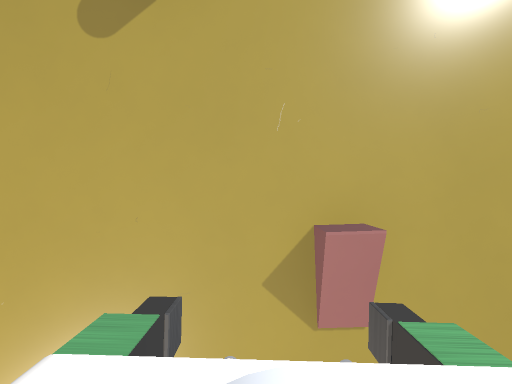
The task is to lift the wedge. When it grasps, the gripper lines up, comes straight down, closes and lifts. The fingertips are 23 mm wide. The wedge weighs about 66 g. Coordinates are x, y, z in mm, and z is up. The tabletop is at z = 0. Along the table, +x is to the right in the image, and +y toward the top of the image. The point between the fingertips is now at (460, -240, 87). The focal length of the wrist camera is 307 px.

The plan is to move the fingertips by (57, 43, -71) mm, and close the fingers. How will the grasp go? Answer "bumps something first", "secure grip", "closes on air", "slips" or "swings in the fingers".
secure grip

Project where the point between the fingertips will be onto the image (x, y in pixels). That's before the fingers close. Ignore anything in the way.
(347, 223)

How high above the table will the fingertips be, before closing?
16 mm
